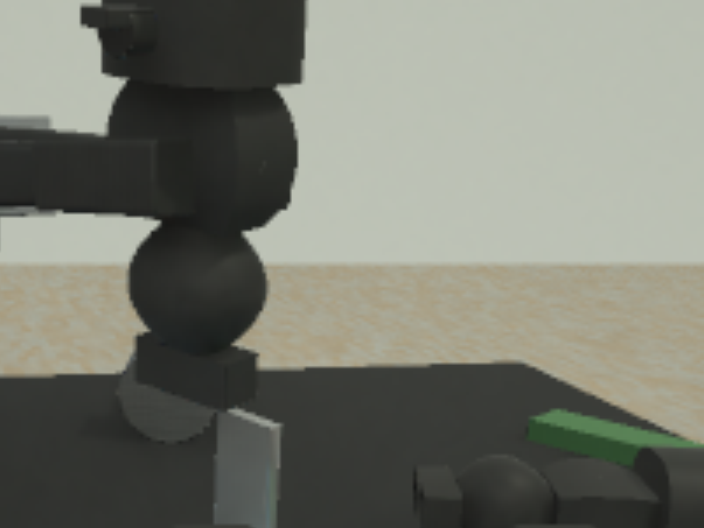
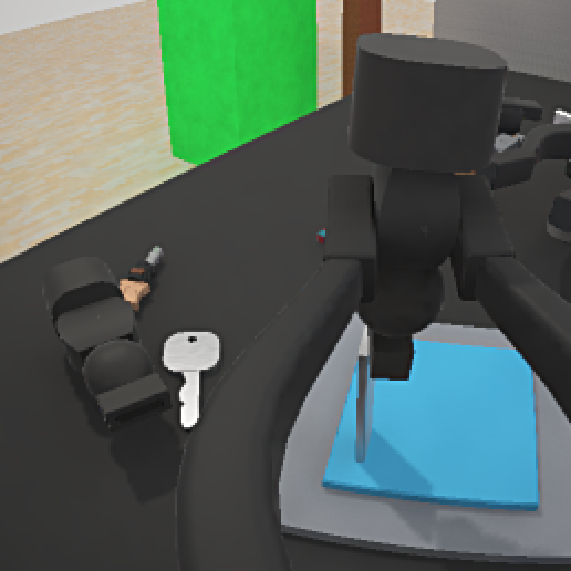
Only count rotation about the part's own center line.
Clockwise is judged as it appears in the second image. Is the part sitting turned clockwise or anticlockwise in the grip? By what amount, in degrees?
0°
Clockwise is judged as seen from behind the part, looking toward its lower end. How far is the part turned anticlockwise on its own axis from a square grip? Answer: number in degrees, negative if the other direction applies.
0
